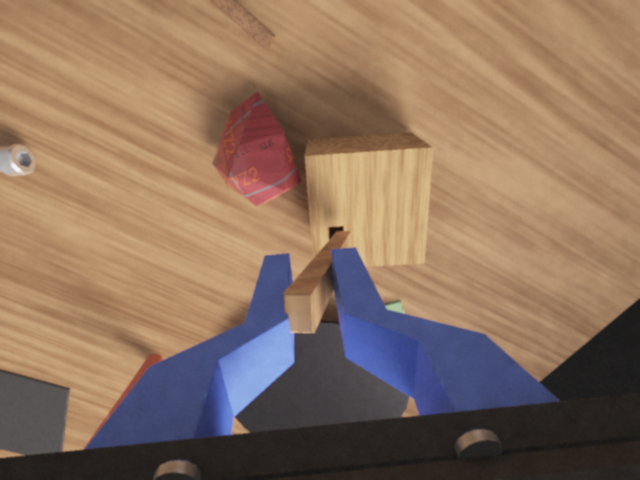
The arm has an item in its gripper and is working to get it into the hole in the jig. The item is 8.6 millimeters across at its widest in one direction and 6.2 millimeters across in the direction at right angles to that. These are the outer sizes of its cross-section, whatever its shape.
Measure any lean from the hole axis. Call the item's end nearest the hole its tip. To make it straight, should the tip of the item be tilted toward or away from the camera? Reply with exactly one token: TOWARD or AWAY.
TOWARD
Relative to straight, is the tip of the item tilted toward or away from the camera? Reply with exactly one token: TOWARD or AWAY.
AWAY
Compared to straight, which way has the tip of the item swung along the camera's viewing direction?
Away from the camera
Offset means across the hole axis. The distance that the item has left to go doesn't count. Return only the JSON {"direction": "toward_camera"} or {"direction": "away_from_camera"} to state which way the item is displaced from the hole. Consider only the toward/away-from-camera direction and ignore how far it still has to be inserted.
{"direction": "toward_camera"}
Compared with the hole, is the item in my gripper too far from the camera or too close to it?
It's too close to the camera.
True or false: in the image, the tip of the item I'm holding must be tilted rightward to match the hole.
False
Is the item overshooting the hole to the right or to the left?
right
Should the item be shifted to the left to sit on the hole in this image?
Yes
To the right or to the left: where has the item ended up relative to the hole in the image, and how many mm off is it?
To the right, 3.3 mm
